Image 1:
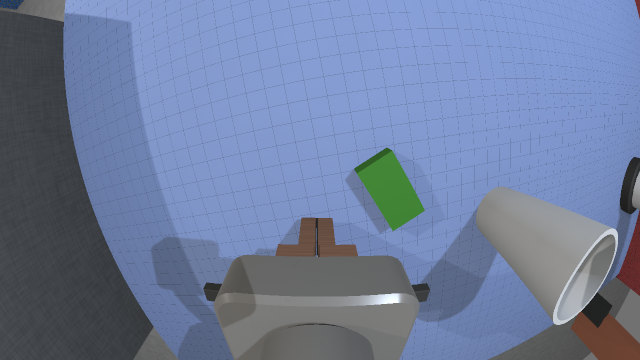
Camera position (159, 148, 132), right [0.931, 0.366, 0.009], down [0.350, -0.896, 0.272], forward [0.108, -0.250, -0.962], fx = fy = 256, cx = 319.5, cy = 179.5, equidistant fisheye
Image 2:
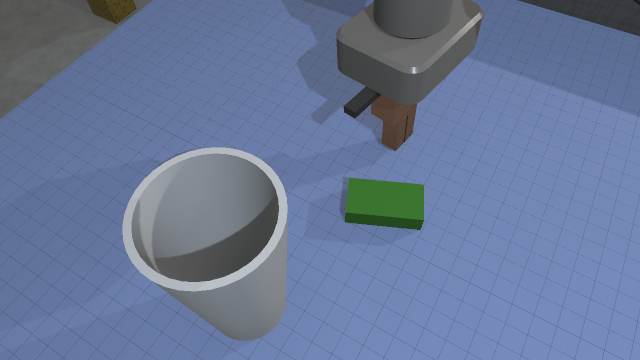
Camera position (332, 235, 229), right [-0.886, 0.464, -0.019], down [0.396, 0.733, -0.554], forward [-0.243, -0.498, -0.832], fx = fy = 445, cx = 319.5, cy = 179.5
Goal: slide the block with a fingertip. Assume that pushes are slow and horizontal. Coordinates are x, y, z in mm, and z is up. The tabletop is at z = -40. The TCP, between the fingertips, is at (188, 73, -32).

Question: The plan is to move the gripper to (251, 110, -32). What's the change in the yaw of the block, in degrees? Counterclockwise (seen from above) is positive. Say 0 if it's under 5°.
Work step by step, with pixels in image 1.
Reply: The push goes from (316, 225) to (415, 209).
In image 1, it goes mostly right.
The center of mass is at (390, 189).
The push's line passes below the center of mass.
Pushing right, below the center of mass, turns it counterclockwise.
Answer: 48
